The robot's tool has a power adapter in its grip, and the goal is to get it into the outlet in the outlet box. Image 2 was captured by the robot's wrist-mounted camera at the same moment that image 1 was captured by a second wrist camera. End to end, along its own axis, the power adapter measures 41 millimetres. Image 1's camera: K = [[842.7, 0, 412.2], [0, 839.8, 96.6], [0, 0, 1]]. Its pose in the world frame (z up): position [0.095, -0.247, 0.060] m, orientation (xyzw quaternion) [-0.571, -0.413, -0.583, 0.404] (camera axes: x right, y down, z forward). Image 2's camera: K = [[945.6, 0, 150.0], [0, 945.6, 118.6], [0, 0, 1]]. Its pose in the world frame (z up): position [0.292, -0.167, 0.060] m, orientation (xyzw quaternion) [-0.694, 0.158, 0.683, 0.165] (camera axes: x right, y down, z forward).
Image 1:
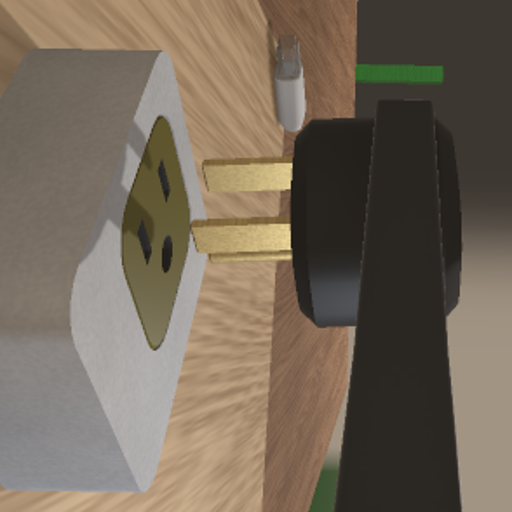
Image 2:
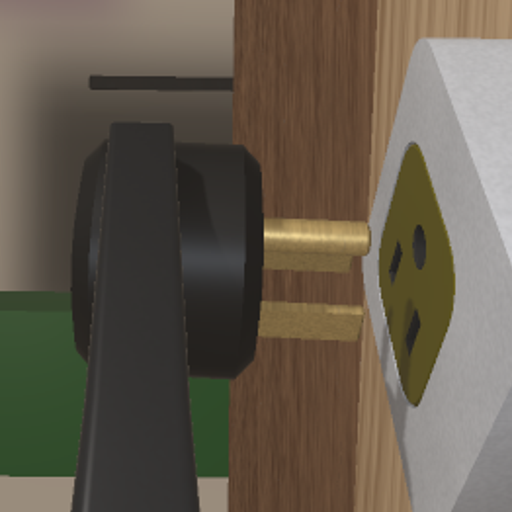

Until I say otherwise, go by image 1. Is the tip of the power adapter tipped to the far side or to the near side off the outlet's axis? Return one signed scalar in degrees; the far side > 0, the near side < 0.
-1

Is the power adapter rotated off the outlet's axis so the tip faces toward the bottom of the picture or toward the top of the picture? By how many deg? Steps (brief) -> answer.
Tip at [204, 226]
30 mm back along its center line: [389, 219]
If it were straight, that would be at [389, 229]
The difference has a component of 10.6 px toward the top of the picture
At about 6.18 px/mm, that's 10.6 / 6.18 = 1.7 mm
Its rear end leans asin(1.7 / 30) = 3° that way, so its tip points toward the bottom of the picture
Answer: down, 3°

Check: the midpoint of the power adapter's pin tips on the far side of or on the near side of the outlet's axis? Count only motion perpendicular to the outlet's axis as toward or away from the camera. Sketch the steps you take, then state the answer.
Image 1: tip at [204, 226], outlet at [160, 231]
Image 2: tip at [362, 266], outlet at [410, 274]
Let g be the gap along the axis, d the offset away from image 1's camera, and s the offset downward in image 1
s ≈ -0.9 mm
In image 1 it looks 6.8 mm out along the axis: 0.96 g + 0.27 d = 6.8
In image 2 it looks -1.0 mm across the axis (down is positive): -0.98 d + 0.2 s = -1.0
Solving: g = 6.8 mm, d = 0.8 mm
Answer: far side
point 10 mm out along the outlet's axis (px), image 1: [222, 232]
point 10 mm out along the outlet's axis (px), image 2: [341, 273]
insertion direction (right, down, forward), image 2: [1.00, 0.01, 0.01]
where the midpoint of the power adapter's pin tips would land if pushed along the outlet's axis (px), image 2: [409, 266]
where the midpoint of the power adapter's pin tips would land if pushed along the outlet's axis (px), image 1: [162, 225]

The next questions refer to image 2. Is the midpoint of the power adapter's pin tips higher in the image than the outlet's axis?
yes

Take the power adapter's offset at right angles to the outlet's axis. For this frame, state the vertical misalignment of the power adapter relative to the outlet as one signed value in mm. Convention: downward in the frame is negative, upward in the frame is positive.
+1.0 mm
